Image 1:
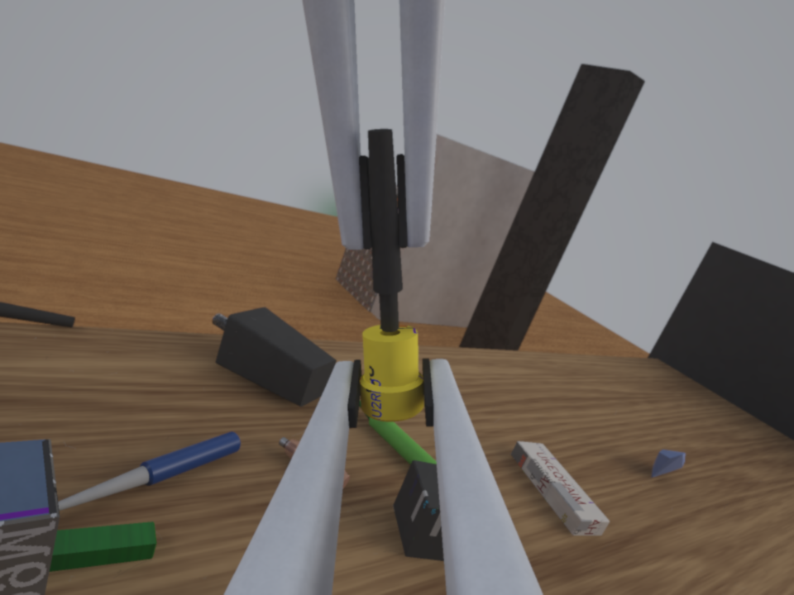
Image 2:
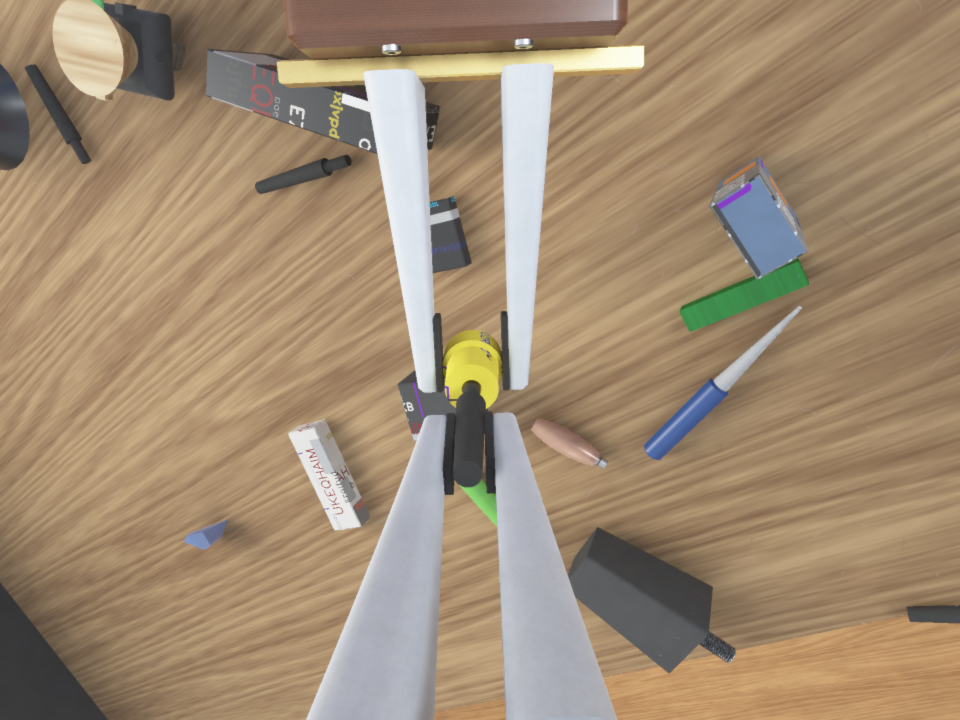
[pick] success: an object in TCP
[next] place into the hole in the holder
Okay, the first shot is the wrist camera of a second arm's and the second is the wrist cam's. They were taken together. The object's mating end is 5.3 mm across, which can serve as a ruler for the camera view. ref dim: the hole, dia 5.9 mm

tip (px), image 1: (390, 328)
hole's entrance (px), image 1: (390, 332)
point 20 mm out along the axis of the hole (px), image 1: (387, 264)
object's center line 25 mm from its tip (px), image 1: (385, 245)
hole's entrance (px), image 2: (471, 388)
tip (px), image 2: (471, 391)
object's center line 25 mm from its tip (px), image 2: (470, 422)
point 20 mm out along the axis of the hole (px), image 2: (470, 423)
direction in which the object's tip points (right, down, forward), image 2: [0.00, -0.27, 0.96]
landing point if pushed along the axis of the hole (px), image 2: (471, 389)
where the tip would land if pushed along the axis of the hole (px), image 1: (390, 332)
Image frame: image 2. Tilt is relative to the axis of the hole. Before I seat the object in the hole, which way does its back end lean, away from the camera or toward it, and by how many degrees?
Toward the camera, by 9 degrees.
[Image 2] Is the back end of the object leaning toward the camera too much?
Yes
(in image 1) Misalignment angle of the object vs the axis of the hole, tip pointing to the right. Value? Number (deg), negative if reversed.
1
